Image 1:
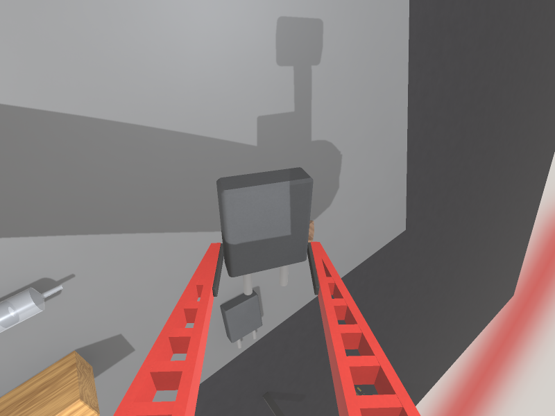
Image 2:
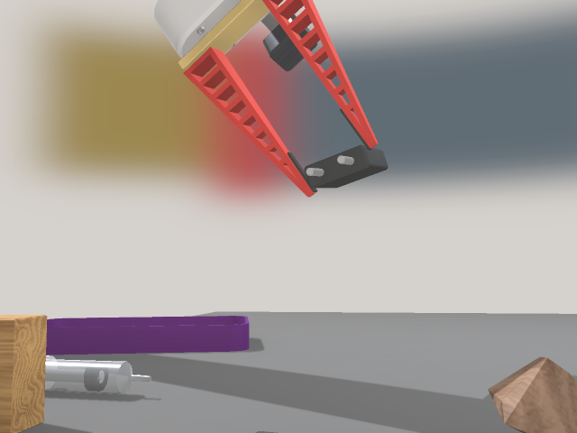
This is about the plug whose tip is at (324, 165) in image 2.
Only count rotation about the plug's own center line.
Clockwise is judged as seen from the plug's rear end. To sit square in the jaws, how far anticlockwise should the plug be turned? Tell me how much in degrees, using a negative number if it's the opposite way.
-17.0
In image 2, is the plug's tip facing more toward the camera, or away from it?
toward
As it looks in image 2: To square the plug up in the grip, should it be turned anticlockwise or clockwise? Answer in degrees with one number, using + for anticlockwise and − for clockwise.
+17.0
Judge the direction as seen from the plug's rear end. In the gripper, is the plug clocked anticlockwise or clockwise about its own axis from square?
anticlockwise
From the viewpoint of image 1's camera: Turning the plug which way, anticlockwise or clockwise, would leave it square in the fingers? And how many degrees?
clockwise, 17.0 deg
